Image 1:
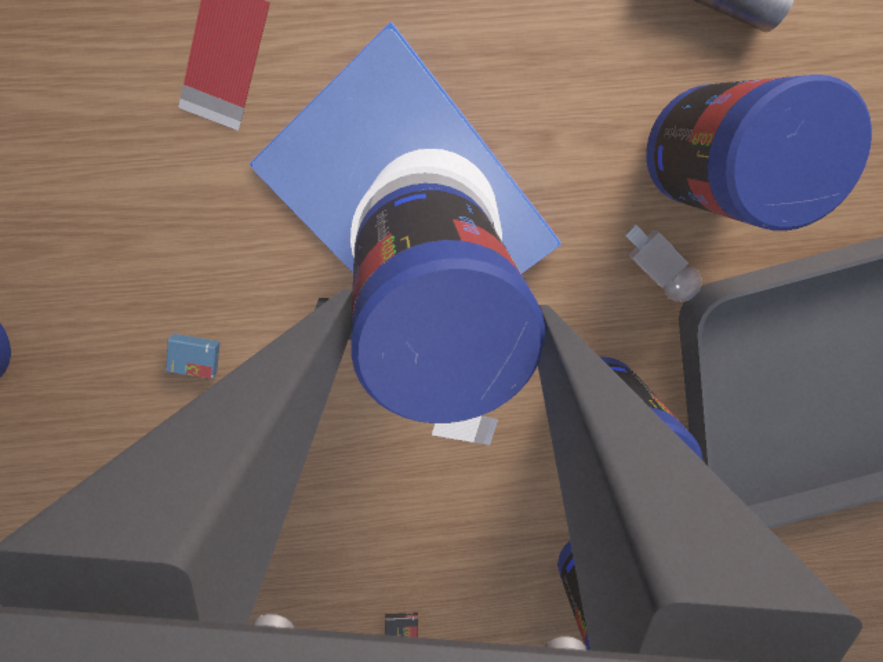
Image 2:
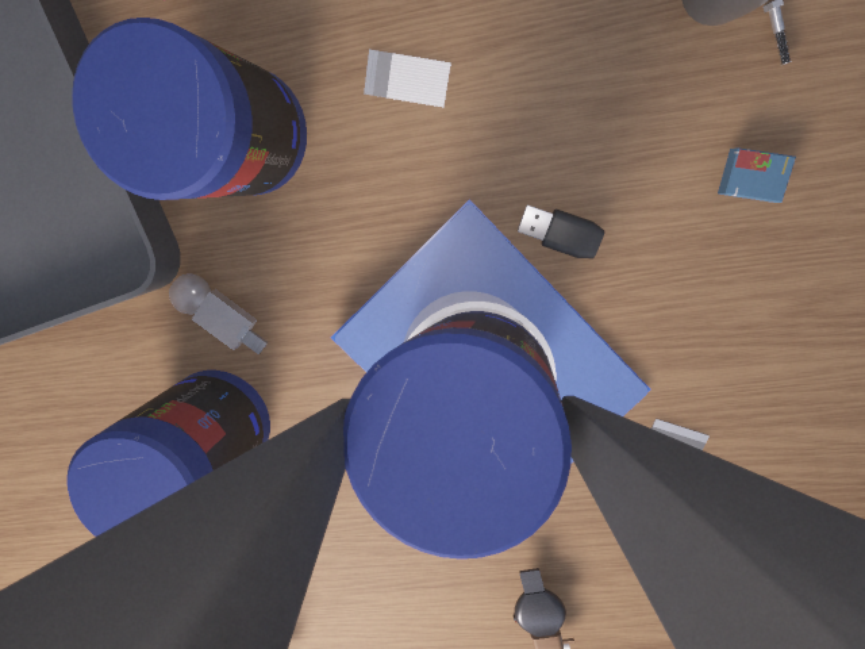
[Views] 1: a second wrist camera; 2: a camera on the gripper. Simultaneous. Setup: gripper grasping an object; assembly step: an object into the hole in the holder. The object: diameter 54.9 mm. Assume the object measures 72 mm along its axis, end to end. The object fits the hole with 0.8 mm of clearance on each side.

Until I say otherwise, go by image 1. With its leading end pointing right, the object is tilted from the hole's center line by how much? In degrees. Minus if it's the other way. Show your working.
Leading end at x=425, y=251
50 mm back along its center line: x=441, y=314
If it were straight, that would be at x=414, y=305
The difference has a component of 28.0 px right
At about 3.23 px/mm, that's 28.0 / 3.23 = 8.7 mm
Its rear end leans asin(8.7 / 50) = 10° that way, so its leading end points left
=> -10

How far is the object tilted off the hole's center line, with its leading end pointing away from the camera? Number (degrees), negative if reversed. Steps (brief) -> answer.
Leading end at x=425, y=251
50 mm back along its center line: x=441, y=314
If it were straight, that would be at x=414, y=305
The difference has a component of 4.5 px away from the camera
At about 2.91 px/mm, that's 4.5 / 2.91 = 1.5 mm
Its rear end leans asin(1.5 / 50) = 2° that way, so its leading end points towards the camera
=> -2
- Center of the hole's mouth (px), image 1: x=426, y=244
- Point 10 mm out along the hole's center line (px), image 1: x=424, y=252
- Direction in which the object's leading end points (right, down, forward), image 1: [-0.13, -0.51, 0.85]
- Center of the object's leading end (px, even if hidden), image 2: x=477, y=384
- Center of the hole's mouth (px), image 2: x=476, y=381
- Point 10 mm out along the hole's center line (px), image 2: x=478, y=388
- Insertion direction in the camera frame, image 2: [-0.01, -0.14, 0.99]
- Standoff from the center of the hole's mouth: 7.3 mm
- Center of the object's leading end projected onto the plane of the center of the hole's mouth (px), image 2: x=475, y=379
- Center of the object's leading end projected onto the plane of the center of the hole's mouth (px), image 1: x=426, y=245

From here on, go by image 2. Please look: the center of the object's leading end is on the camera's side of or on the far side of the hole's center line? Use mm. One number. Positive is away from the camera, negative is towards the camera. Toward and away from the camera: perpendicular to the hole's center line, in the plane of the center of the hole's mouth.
-0.5
